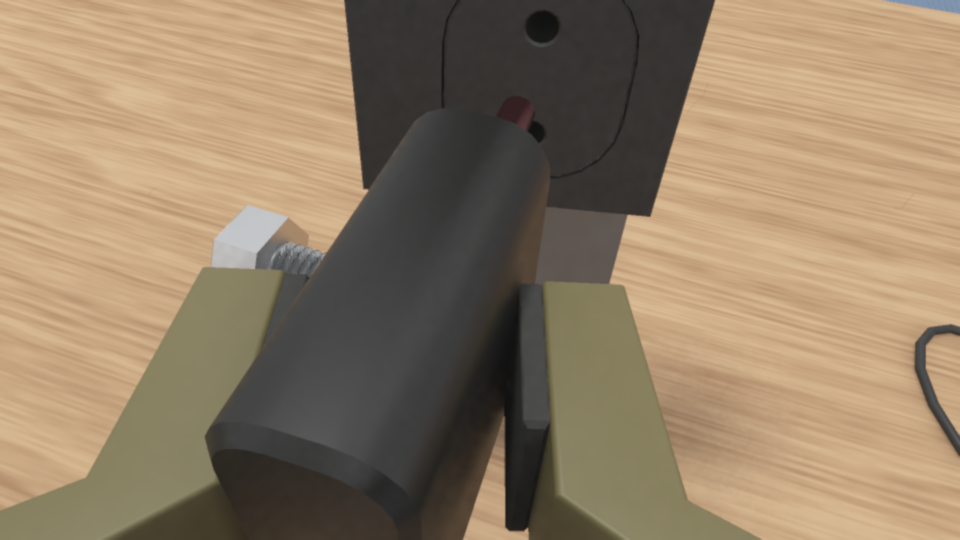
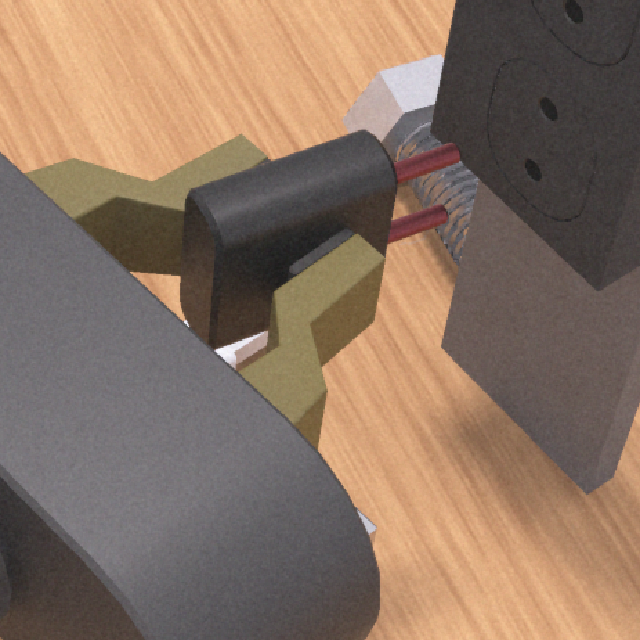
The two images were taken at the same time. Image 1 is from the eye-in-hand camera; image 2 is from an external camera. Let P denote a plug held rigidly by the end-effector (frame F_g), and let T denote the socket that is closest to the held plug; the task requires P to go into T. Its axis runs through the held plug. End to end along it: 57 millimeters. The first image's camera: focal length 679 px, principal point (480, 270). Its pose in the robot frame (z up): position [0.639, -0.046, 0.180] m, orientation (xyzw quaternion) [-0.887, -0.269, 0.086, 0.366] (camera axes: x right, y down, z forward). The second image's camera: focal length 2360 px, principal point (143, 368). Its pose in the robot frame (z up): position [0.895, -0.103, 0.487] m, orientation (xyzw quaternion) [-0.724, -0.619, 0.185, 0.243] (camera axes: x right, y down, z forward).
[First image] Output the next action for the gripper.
Tilt the plug's back end 11.6° to the right, pivoting on its tip. Shift the plug 2.2 mm to the right. Then guide it straight in.

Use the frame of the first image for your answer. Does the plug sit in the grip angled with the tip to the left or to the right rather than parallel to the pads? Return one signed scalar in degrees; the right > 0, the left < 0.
16.1

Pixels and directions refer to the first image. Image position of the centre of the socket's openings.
(535, 85)

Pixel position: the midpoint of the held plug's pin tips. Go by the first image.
(513, 168)

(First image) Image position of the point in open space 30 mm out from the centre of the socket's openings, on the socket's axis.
(526, 206)

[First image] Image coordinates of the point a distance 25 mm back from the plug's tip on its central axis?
(455, 298)

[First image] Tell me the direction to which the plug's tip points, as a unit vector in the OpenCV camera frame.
[0.30, -0.68, 0.67]

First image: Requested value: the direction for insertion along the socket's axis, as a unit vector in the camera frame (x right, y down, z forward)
[0.10, -0.71, 0.70]

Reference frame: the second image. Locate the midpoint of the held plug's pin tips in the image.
(450, 182)

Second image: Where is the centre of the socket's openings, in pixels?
(539, 141)

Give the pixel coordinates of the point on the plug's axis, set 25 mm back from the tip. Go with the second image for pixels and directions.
(340, 222)

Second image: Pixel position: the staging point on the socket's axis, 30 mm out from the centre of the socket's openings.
(429, 206)

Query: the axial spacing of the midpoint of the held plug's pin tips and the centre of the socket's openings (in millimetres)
22.5 mm

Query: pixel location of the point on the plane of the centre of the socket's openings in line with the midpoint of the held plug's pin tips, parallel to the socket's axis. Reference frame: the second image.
(532, 134)

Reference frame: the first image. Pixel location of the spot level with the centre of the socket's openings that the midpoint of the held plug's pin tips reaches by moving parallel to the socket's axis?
(522, 83)

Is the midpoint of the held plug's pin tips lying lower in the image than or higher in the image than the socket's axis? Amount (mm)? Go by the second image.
higher, 1.9 mm
